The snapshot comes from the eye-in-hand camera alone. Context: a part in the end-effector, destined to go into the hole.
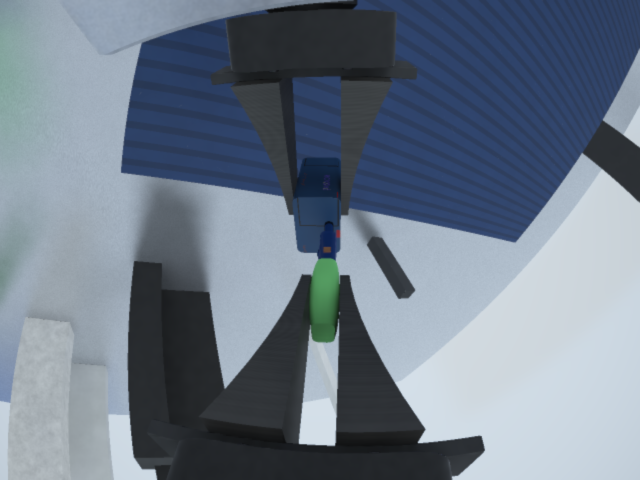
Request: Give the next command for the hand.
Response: It's lined up and straight, so slide it straight in.

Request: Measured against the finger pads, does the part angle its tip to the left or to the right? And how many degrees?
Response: 0.0°
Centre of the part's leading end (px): (329, 229)
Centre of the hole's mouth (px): (329, 228)
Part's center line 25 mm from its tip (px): (327, 259)
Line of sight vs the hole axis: 38.9°
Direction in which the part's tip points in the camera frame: [0.06, -0.66, 0.75]
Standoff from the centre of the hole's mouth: 1.5 mm
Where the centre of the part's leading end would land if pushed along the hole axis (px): (329, 228)
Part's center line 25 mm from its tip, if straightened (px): (327, 259)
